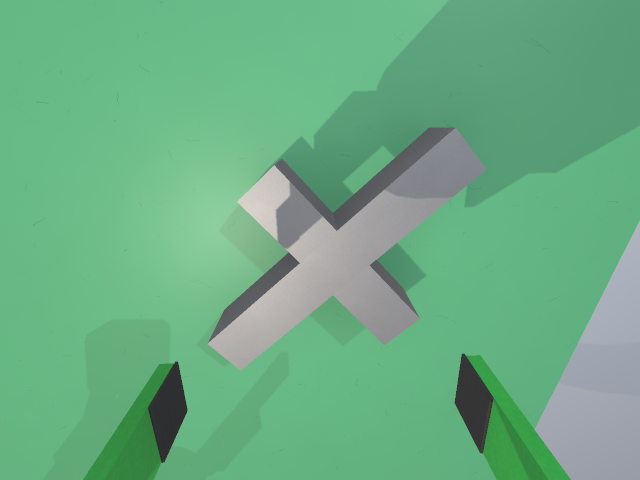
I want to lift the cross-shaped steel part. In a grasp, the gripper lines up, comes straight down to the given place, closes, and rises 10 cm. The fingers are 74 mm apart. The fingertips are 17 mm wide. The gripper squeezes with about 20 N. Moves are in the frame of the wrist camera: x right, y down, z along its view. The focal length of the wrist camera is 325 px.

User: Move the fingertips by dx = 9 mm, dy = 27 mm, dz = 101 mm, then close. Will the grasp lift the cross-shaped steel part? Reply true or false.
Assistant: false

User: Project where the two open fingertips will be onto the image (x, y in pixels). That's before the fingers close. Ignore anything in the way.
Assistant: (272, 354) and (400, 351)

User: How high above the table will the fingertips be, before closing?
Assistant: 19 mm

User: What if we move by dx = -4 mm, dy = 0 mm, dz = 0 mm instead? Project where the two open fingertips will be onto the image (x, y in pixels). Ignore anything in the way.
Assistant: (168, 386) and (443, 379)

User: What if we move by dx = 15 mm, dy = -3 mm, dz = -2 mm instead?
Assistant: (236, 376) and (516, 368)

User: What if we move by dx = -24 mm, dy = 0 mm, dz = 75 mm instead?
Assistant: (198, 318) and (346, 314)

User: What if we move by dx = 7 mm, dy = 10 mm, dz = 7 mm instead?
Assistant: (215, 409) and (470, 402)

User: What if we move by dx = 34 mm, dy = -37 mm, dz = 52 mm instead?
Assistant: (314, 245) and (486, 241)

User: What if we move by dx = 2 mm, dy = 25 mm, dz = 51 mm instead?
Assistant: (237, 391) and (411, 386)

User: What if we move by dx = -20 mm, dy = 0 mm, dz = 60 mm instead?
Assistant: (195, 326) and (358, 322)

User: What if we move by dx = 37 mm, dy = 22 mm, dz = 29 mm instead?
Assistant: (321, 412) and (527, 406)
